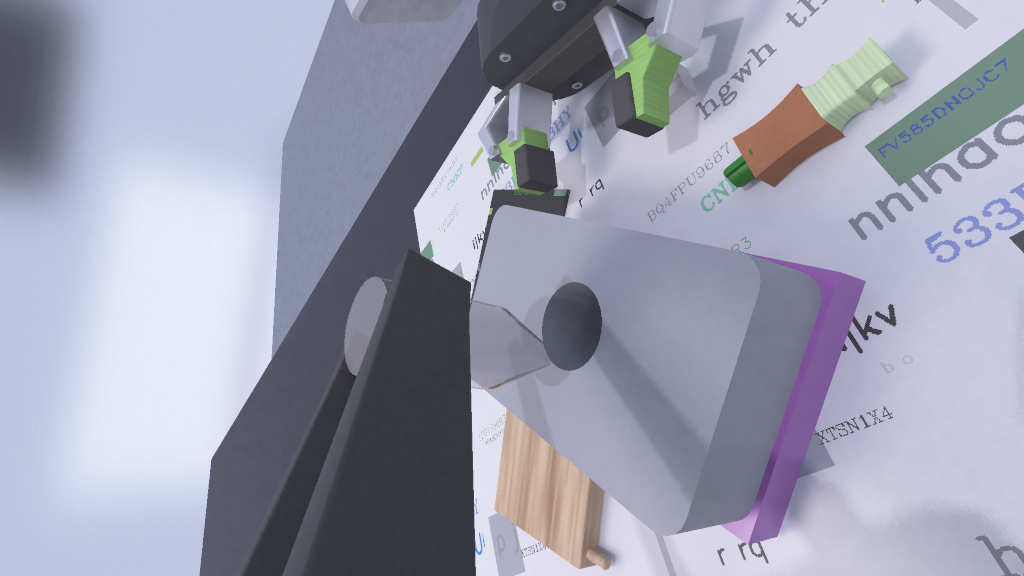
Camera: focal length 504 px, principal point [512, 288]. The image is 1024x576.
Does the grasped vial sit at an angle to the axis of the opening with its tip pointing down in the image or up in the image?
Down
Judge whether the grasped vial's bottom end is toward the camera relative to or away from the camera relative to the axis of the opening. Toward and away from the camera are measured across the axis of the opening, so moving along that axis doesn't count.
Away
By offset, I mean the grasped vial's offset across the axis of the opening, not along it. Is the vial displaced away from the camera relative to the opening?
Yes
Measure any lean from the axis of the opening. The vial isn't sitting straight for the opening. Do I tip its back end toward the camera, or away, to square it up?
Away
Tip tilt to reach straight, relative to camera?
3° toward the camera.
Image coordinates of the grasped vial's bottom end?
[546, 357]
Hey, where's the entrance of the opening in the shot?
[569, 325]
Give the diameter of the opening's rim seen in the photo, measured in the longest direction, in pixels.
89
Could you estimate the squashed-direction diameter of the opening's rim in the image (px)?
59
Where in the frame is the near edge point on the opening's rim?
[601, 327]
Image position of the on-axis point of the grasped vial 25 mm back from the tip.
[486, 346]
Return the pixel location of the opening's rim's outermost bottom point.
[565, 370]
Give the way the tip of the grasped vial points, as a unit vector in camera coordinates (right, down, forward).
[0.77, 0.21, 0.60]
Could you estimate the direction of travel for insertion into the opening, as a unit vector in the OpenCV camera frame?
[0.81, 0.14, 0.56]
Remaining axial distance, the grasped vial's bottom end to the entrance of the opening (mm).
5 mm
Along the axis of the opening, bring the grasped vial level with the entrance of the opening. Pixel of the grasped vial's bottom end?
[557, 357]
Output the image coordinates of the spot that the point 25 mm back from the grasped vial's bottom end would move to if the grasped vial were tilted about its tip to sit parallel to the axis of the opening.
[483, 351]
